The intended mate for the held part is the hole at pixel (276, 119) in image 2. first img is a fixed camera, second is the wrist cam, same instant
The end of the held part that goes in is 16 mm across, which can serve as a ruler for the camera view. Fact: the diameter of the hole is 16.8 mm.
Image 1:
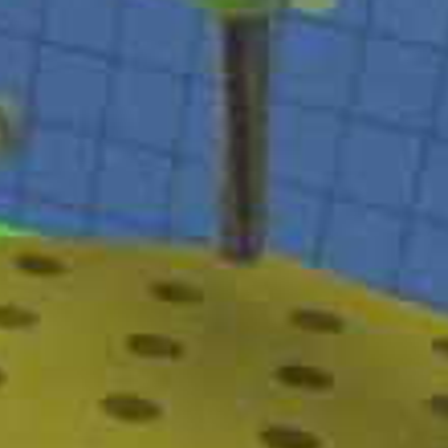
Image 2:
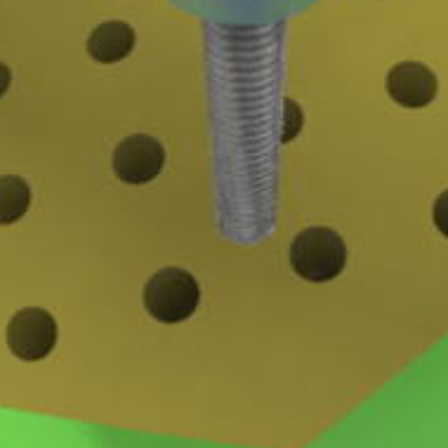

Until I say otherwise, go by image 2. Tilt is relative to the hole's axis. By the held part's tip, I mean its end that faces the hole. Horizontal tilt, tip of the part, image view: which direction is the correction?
Right

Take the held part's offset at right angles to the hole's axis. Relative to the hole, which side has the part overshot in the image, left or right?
Left

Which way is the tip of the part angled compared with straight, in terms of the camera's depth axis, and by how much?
Toward the camera, 14.7°

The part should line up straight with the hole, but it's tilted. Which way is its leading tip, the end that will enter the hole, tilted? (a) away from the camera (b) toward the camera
b

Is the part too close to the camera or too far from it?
Too close

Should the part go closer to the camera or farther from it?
Farther

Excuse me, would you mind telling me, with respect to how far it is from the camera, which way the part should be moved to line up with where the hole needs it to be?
Farther from the camera
